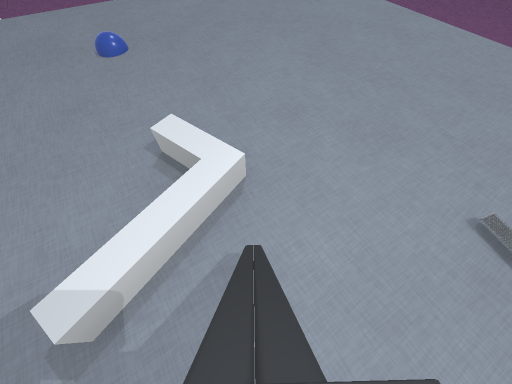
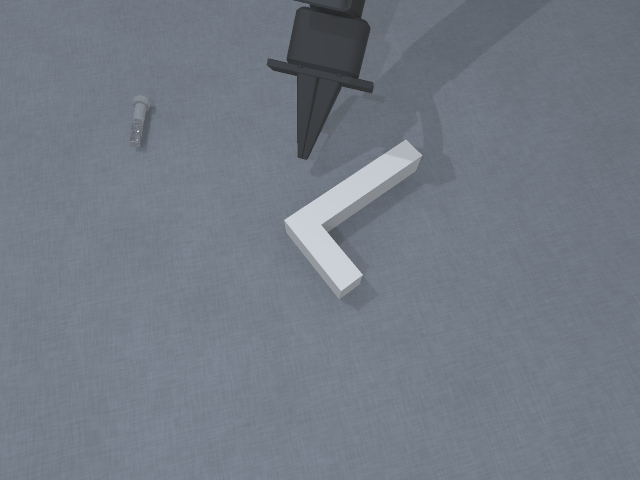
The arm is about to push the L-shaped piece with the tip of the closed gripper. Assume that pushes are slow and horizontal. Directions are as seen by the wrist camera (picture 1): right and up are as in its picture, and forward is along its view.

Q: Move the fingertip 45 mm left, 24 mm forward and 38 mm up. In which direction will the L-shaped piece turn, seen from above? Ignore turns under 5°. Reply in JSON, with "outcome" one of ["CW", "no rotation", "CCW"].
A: {"outcome": "CCW"}

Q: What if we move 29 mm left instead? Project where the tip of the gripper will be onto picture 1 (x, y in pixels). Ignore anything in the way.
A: (202, 247)

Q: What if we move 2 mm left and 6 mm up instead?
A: (249, 236)

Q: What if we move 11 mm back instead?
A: (252, 253)

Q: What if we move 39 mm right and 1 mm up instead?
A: (322, 246)

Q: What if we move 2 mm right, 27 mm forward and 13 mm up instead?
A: (256, 219)
